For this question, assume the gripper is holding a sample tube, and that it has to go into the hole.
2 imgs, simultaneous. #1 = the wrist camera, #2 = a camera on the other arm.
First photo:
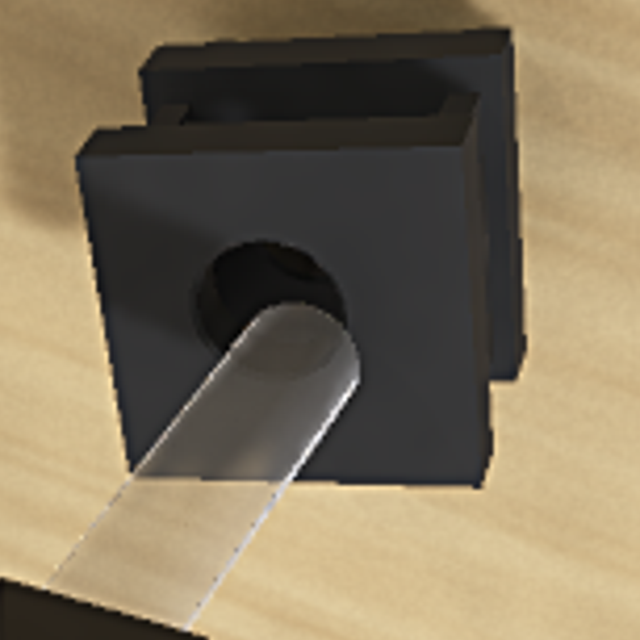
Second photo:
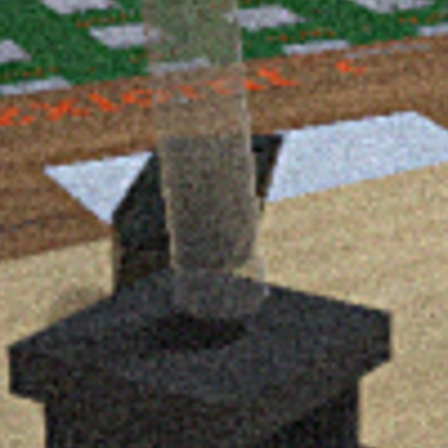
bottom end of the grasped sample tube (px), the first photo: (304, 353)
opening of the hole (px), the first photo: (267, 311)
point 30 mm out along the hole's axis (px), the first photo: (175, 487)
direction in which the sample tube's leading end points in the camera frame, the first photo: [0.45, -0.59, 0.67]
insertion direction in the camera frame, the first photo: [0.33, -0.60, 0.73]
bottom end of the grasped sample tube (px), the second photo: (222, 301)
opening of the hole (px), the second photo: (187, 329)
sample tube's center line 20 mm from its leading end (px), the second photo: (206, 156)
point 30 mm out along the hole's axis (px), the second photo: (179, 98)
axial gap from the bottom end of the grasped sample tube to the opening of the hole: 3 mm
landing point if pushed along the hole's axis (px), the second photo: (223, 323)
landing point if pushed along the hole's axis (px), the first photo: (312, 337)
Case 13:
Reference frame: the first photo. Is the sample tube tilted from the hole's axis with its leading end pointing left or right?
right
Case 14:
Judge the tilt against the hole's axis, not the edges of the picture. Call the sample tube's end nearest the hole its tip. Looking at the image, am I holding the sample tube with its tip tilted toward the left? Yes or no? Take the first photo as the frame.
No
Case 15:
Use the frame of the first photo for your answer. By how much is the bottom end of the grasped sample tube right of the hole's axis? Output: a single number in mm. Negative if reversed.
5
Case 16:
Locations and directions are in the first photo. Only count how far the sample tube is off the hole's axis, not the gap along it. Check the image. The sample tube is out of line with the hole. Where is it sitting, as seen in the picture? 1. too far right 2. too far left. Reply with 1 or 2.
1
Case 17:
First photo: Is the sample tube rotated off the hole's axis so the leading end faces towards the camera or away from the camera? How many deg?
4 degrees towards
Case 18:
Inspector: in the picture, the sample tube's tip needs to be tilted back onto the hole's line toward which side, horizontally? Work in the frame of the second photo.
Left
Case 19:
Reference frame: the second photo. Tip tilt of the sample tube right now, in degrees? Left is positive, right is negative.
-4°
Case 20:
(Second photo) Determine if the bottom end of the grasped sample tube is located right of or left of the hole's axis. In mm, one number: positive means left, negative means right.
-4
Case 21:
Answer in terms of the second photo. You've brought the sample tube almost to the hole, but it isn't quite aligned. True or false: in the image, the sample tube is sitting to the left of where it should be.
False
